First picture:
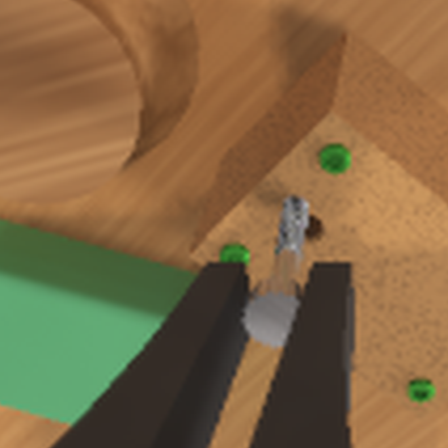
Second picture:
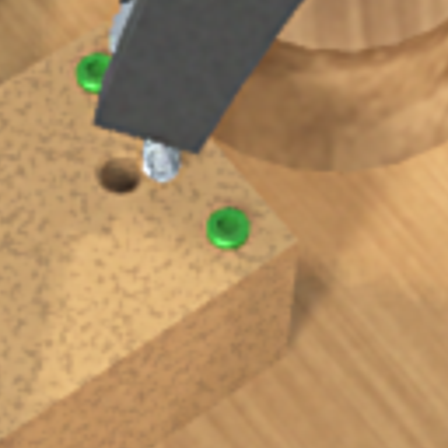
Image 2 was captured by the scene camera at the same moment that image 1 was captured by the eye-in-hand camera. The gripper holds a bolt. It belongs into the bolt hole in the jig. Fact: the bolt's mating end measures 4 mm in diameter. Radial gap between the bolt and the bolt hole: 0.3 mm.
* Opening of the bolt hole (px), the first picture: [306, 228]
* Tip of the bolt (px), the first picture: [295, 205]
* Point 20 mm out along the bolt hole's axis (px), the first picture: [291, 306]
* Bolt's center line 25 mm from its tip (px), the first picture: [280, 304]
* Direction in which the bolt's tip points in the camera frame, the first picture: [-0.03, -0.60, 0.80]
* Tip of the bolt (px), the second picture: [162, 166]
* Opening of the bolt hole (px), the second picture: [120, 172]
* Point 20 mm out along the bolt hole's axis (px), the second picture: [115, 76]
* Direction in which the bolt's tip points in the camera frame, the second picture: [-0.01, 0.44, 0.90]
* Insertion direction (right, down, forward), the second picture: [-0.01, 0.47, 0.88]
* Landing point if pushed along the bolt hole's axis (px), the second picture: [162, 167]
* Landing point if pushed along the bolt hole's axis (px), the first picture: [295, 204]
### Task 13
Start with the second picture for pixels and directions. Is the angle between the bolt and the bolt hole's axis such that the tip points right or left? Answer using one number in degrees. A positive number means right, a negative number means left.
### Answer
0
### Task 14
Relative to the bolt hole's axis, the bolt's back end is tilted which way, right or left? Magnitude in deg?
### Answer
0 degrees
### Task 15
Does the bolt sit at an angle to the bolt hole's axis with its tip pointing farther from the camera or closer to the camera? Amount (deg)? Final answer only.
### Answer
Farther, 2 degrees
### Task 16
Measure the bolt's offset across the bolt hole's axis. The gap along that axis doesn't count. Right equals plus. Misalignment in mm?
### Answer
5 mm
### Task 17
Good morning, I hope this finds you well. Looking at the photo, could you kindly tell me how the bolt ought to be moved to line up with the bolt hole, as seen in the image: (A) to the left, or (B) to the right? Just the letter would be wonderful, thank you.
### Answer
A
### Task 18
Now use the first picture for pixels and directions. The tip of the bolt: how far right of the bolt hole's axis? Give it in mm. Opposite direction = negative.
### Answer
-2
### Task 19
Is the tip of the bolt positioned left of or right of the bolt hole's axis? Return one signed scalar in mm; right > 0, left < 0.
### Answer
-2
